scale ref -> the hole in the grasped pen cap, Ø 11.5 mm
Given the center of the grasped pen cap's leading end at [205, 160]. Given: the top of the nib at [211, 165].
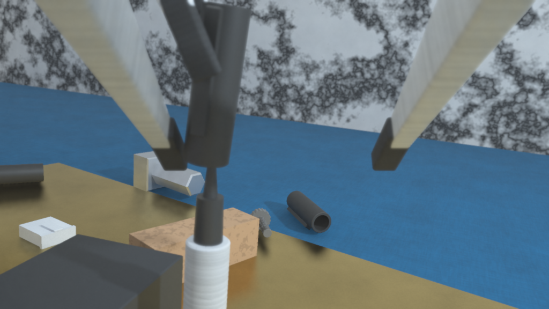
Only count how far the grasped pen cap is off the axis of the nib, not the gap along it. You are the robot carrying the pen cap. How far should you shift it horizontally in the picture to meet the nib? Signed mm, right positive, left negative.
+2 mm

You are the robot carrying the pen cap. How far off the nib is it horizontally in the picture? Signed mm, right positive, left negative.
-2 mm

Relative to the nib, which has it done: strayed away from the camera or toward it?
toward

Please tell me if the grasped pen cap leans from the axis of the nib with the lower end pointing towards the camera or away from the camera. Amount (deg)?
Away, 3°

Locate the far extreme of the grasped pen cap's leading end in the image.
[206, 154]

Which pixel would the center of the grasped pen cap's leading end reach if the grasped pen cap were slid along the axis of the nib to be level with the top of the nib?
[205, 169]
